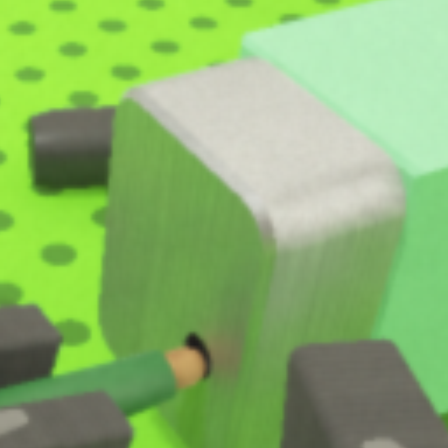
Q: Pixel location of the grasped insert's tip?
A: (197,362)

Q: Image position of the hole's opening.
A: (197,355)

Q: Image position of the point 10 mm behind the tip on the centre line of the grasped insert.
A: (142,381)

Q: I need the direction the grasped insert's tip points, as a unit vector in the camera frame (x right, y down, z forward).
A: [0.91, -0.28, 0.30]

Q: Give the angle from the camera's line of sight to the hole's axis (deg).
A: 62°

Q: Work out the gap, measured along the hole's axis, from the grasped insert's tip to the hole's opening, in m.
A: 0.0002 m

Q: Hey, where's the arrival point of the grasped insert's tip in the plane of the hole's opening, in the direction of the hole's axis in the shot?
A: (198,362)
